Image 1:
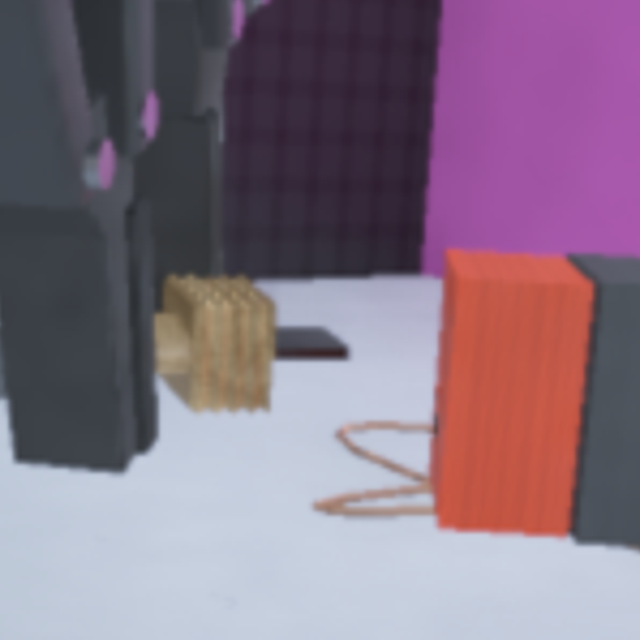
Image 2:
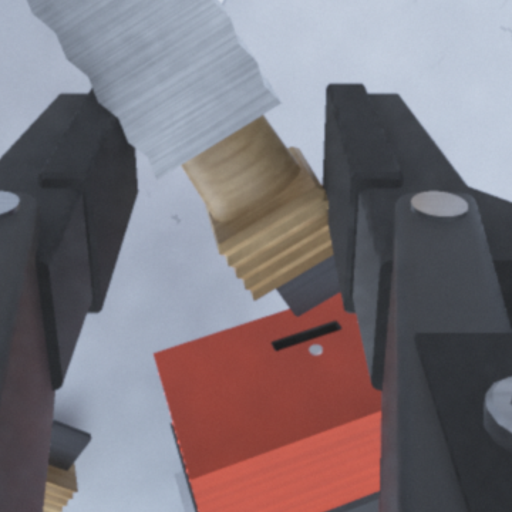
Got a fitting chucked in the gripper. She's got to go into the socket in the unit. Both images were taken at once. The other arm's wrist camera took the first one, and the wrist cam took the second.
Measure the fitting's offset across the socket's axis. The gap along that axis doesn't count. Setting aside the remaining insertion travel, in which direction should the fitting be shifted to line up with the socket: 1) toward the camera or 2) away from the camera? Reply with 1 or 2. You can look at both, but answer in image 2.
2
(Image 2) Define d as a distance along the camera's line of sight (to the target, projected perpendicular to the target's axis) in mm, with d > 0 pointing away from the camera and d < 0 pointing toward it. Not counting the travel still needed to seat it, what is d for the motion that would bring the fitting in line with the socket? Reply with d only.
8.0
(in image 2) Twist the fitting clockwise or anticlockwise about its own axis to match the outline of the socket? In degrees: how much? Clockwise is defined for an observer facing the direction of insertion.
6.3 degrees anticlockwise
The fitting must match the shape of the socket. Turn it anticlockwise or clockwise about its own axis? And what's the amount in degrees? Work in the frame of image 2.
6.3 degrees anticlockwise
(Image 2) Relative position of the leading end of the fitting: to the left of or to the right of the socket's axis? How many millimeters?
3.9 mm right
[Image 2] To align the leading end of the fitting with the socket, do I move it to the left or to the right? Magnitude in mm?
3.9 mm left
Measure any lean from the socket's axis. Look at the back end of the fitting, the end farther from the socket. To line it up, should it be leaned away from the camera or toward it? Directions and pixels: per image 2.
Away
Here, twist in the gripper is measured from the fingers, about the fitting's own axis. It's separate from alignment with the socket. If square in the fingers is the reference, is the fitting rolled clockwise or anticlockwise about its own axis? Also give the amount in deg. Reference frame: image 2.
12.6 degrees anticlockwise
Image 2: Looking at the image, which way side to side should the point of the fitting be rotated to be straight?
Left
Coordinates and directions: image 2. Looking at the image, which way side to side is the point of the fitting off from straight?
Right
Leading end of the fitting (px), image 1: (336, 343)
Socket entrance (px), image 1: (436, 423)
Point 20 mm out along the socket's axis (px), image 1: (273, 413)
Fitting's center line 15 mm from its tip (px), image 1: (218, 343)
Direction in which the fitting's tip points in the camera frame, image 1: [0.95, -0.06, 0.31]
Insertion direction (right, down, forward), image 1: [1.00, 0.07, -0.02]
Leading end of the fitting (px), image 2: (326, 296)
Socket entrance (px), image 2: (306, 335)
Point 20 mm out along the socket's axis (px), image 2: (288, 227)
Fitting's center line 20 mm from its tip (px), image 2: (257, 193)
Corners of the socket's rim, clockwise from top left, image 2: (272, 342), (335, 321), (340, 328), (276, 350)
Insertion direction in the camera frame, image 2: [0.17, 0.88, 0.44]
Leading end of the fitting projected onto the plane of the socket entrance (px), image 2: (337, 366)
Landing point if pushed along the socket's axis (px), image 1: (441, 349)
